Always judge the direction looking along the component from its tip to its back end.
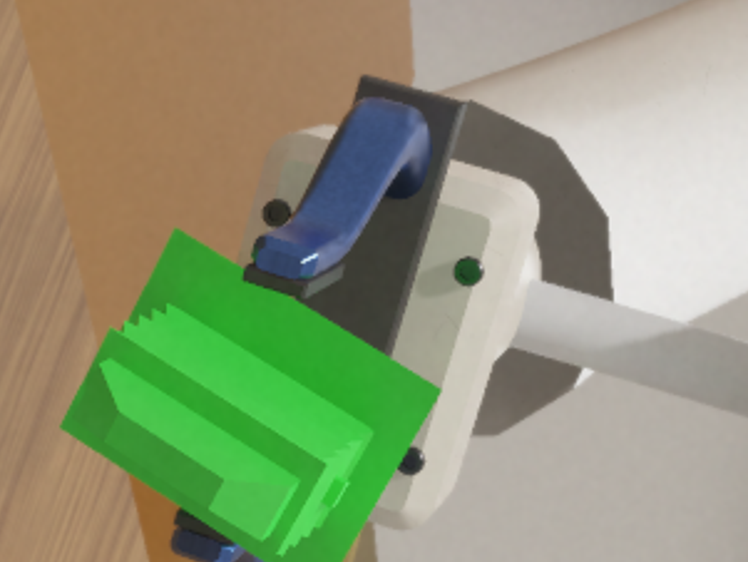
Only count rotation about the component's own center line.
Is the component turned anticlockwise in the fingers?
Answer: no
